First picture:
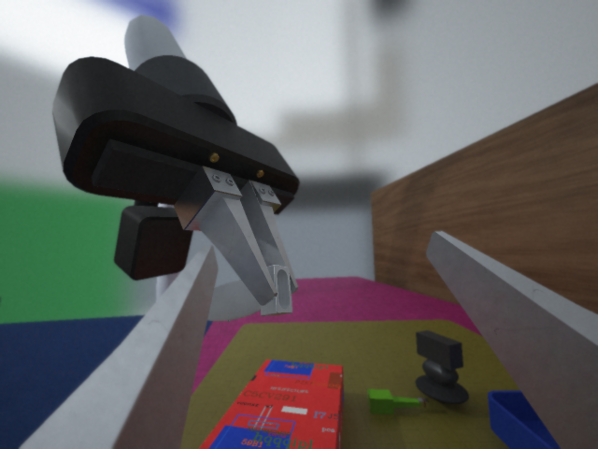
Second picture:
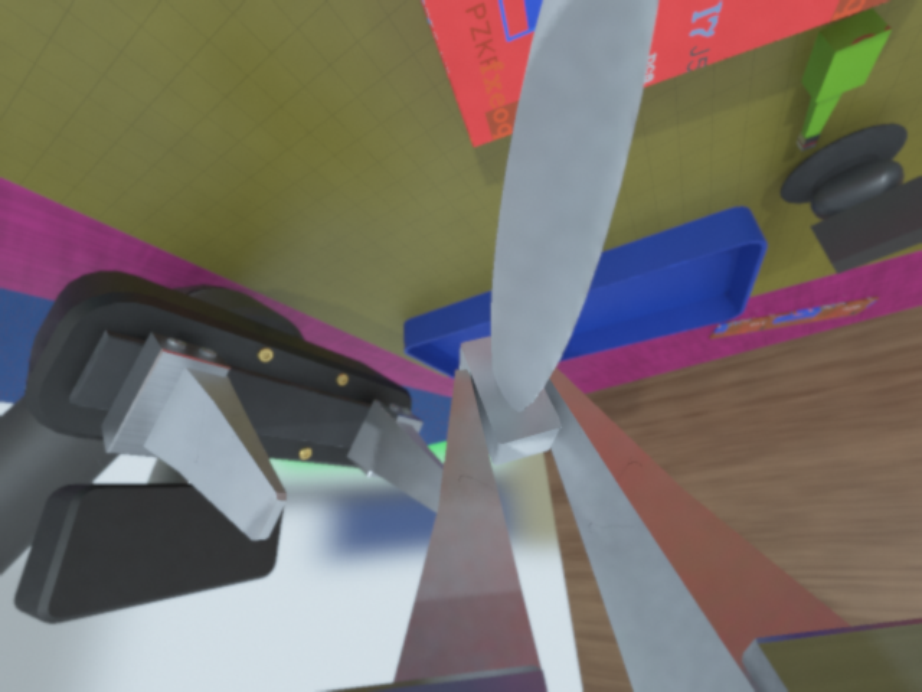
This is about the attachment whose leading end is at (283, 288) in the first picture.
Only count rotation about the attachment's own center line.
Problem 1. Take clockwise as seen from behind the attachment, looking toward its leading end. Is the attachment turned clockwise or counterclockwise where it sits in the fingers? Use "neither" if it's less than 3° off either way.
counterclockwise

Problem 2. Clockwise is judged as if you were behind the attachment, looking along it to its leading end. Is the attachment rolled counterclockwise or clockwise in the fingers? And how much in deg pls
counterclockwise, 12°

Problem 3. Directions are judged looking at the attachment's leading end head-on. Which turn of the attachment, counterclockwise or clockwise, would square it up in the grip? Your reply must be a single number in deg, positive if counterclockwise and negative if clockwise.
+12
